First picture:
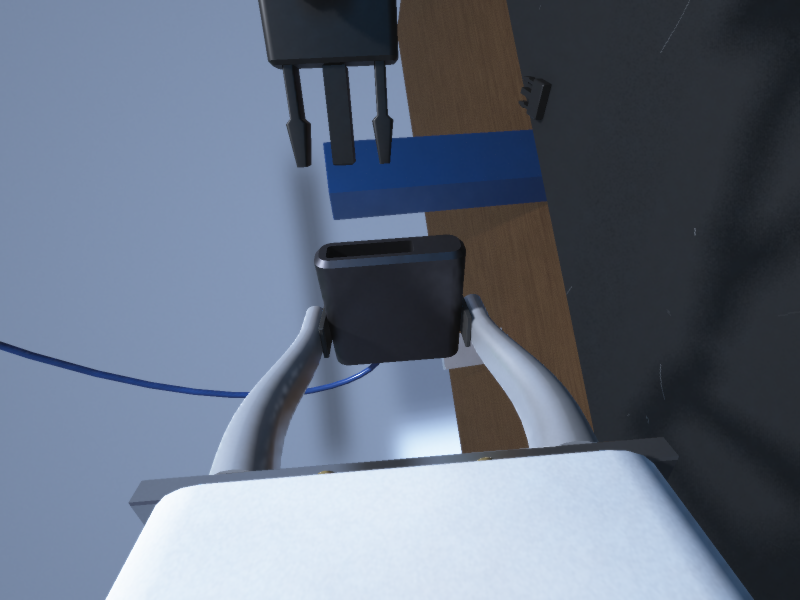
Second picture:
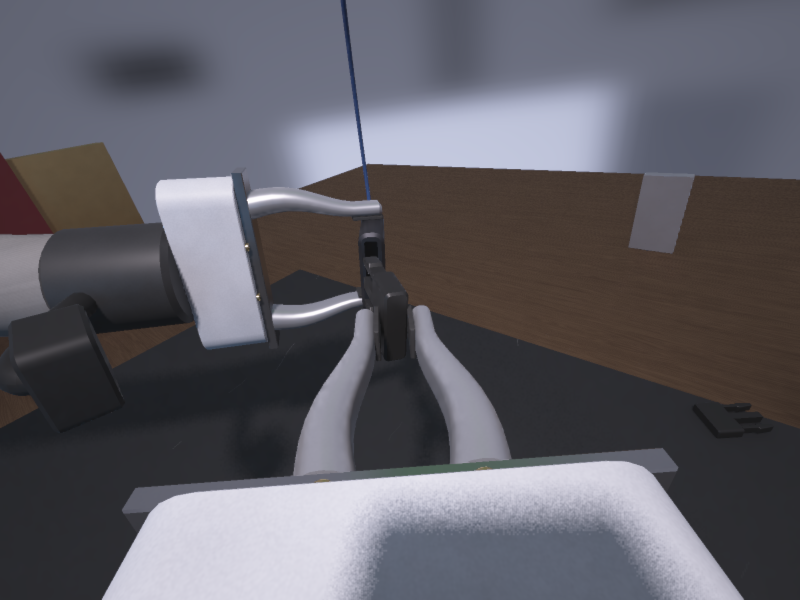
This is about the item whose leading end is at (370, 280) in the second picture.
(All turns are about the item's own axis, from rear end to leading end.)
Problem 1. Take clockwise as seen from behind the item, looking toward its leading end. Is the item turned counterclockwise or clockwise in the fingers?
clockwise
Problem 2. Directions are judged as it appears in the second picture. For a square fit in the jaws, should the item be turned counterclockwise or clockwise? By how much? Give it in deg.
counterclockwise, 4°
